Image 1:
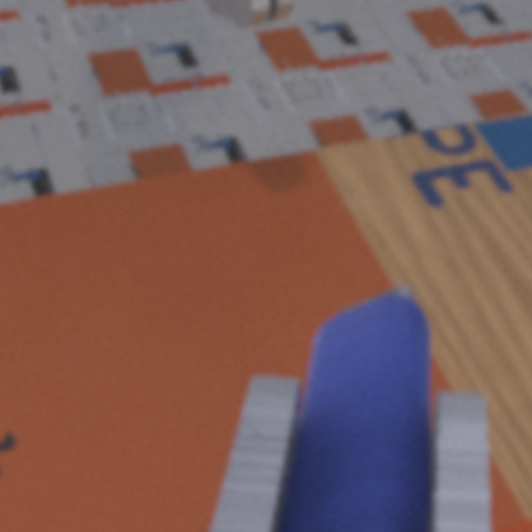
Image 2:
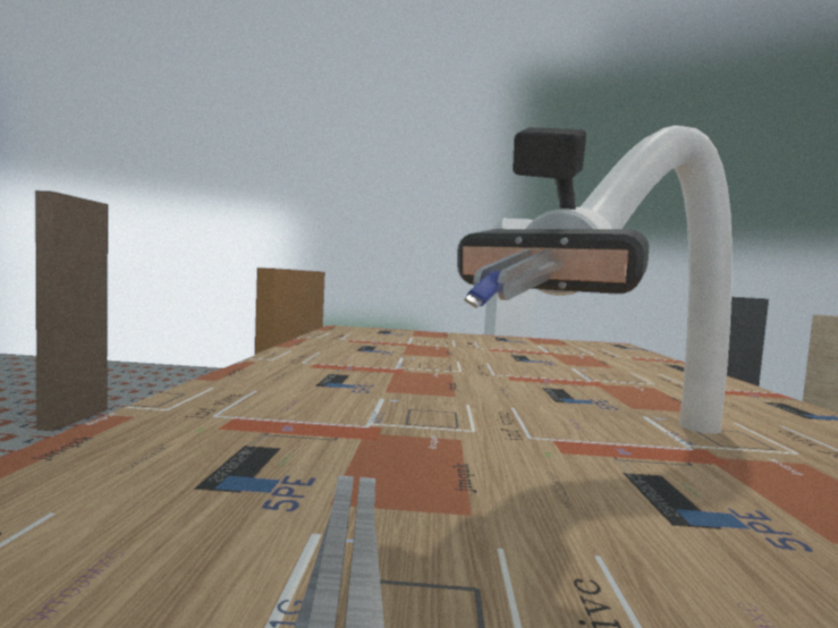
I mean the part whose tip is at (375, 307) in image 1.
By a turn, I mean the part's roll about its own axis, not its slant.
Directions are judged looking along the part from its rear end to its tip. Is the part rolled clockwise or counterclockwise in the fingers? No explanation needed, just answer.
counterclockwise
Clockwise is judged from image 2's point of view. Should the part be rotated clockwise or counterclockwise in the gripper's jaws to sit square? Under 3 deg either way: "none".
counterclockwise
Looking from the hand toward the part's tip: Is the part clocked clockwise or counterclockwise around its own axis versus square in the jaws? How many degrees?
counterclockwise, 29 deg
